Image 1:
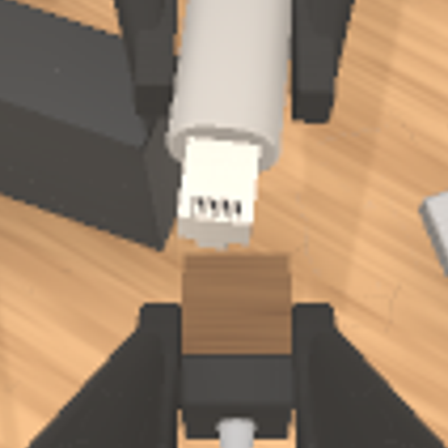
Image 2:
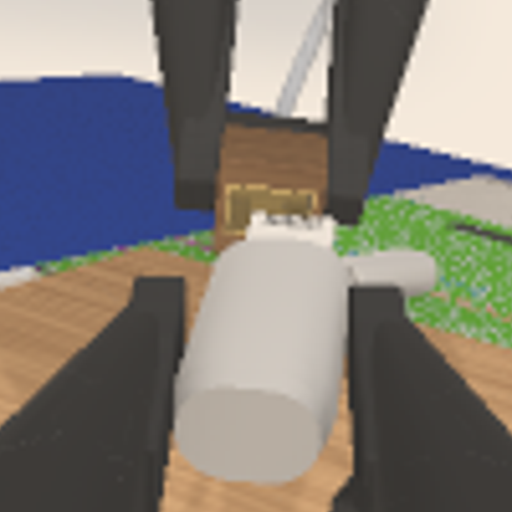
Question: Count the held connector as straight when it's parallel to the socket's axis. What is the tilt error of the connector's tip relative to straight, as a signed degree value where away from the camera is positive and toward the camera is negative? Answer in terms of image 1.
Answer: -3°
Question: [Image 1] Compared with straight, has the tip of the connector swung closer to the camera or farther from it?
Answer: closer
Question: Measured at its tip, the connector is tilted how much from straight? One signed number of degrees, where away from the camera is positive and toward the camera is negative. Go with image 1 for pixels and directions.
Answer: -3°
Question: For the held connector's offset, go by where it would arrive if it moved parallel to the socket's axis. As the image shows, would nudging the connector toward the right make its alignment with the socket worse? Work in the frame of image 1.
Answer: No
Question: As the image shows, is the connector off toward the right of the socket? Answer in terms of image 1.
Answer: No
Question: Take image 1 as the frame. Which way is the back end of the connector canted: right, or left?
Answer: It's canted right.
